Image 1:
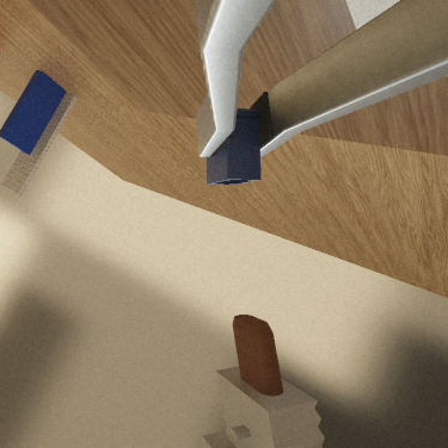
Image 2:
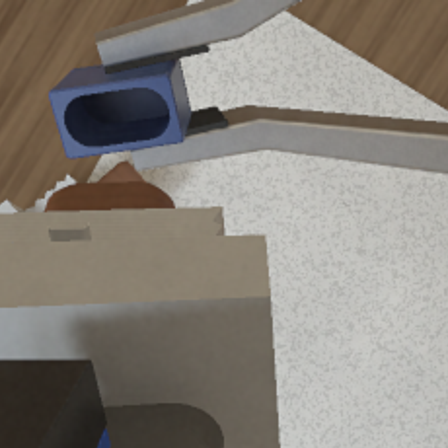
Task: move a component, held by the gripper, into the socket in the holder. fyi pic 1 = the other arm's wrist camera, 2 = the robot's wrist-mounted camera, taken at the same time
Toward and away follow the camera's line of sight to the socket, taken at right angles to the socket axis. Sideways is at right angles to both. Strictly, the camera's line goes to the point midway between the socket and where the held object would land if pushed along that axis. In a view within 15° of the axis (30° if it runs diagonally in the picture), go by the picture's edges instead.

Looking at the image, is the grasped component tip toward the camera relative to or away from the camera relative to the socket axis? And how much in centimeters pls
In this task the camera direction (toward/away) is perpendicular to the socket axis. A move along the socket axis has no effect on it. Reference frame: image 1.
toward, 0.32 cm
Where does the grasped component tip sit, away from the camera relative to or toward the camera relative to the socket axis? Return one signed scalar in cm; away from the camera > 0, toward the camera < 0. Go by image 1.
-0.32
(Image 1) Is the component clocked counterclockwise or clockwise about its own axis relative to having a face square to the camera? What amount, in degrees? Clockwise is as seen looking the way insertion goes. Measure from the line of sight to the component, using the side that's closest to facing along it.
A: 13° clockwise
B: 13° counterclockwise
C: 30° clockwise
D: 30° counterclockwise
C
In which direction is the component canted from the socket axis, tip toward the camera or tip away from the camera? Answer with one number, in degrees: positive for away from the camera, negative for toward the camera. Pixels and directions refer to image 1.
-3
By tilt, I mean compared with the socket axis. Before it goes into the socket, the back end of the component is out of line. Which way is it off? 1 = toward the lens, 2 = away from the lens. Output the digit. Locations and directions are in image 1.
2
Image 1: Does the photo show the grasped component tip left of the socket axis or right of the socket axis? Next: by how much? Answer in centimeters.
right, 0.49 cm
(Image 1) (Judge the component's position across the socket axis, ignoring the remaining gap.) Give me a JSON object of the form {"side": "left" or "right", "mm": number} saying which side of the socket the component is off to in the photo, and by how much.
{"side": "right", "mm": 4.9}
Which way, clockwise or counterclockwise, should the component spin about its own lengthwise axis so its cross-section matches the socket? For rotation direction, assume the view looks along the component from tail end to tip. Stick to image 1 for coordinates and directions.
counterclockwise
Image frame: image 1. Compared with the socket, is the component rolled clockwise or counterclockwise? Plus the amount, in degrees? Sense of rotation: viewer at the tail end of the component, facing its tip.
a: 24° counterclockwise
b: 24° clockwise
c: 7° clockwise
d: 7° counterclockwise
c
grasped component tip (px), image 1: (250, 319)
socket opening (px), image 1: (232, 182)
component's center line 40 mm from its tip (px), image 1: (270, 437)
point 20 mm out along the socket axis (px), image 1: (233, 232)
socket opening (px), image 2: (117, 117)
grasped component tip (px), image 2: (113, 204)
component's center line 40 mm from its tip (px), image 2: (85, 343)
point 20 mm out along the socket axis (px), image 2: (103, 140)
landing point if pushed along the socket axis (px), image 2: (146, 131)
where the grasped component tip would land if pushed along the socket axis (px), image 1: (245, 181)
